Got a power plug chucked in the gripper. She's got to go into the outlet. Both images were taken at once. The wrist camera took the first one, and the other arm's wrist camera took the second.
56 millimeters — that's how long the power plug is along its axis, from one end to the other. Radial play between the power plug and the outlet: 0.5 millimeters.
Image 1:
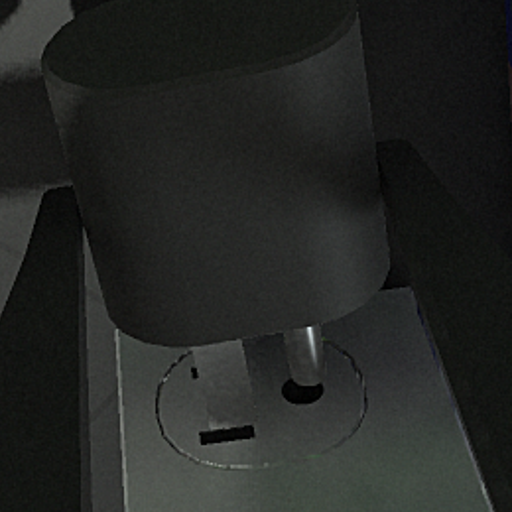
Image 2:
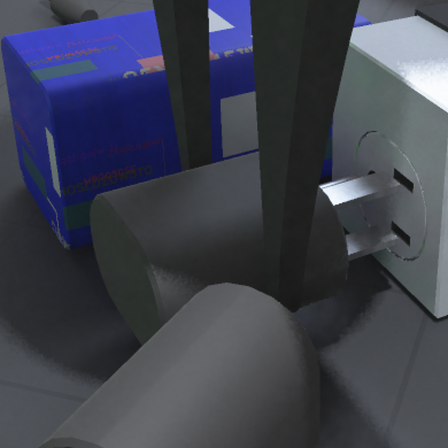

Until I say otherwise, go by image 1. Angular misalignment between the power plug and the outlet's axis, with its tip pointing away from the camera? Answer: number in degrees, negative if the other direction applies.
0

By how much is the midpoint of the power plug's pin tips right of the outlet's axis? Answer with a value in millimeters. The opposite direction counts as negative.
1.2

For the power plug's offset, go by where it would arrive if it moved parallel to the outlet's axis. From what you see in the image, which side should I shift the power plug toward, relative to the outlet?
The left

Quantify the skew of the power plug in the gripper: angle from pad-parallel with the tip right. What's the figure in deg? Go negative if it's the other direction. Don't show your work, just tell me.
3

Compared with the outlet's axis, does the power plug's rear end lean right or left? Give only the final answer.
left

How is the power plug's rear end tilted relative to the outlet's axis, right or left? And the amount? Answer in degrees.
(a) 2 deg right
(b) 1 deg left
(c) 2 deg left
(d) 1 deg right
c

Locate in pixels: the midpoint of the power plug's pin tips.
(266, 383)

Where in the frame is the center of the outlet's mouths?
(259, 396)

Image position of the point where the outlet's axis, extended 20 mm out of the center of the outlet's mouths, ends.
(242, 280)

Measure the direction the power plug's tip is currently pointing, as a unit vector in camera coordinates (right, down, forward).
[0.22, 0.84, 0.49]

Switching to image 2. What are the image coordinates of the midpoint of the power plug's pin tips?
(377, 195)

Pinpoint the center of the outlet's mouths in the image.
(388, 196)

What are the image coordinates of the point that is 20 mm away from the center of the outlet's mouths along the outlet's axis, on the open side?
(303, 220)

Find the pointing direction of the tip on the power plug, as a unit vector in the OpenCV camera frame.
[0.85, -0.23, 0.47]

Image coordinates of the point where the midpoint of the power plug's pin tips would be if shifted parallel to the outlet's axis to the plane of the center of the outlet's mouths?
(385, 193)

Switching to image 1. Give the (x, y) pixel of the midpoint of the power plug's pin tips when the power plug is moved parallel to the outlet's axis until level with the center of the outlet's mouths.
(267, 394)

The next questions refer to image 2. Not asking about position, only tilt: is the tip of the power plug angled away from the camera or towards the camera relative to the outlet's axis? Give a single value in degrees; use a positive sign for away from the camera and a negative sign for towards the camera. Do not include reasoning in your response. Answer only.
2

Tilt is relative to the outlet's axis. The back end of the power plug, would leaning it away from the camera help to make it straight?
Yes
